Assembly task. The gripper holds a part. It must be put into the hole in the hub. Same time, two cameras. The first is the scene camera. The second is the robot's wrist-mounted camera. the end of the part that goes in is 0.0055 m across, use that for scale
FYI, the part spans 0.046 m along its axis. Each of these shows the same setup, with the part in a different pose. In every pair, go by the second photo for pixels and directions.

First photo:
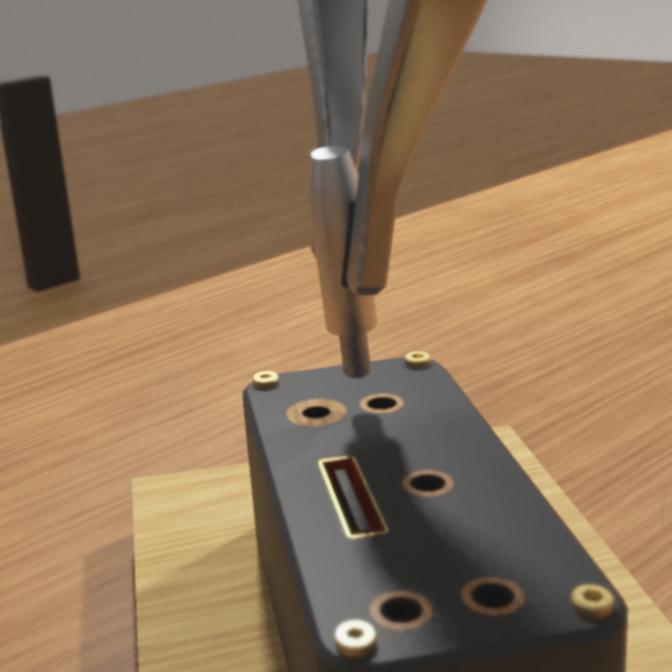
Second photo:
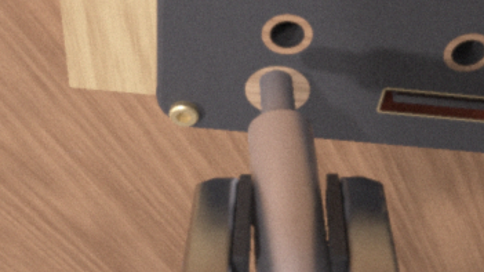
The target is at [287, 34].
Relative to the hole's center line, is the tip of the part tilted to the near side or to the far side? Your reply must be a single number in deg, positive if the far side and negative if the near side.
-5

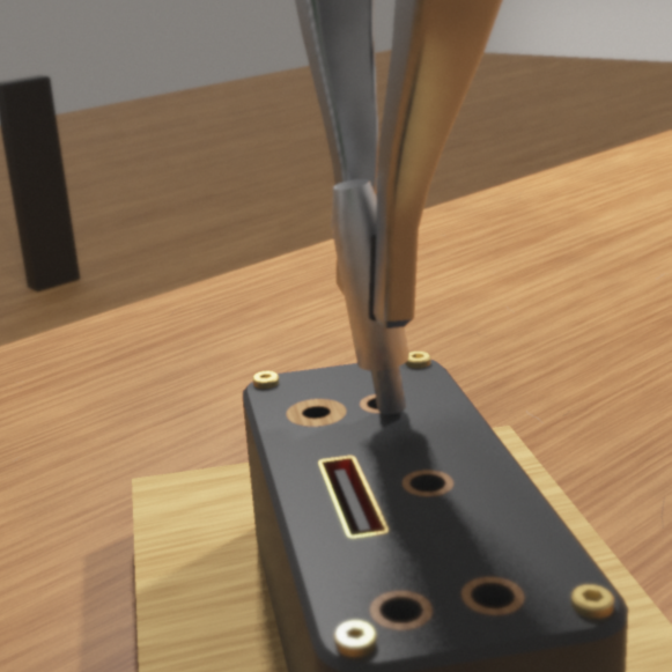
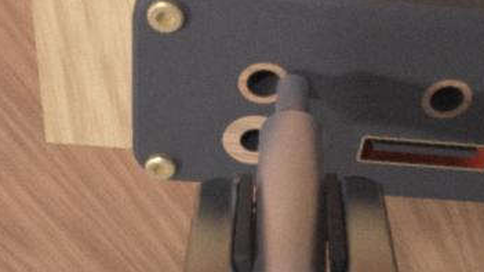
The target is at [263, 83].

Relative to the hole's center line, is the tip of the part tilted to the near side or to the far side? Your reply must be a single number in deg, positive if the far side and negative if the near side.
-6
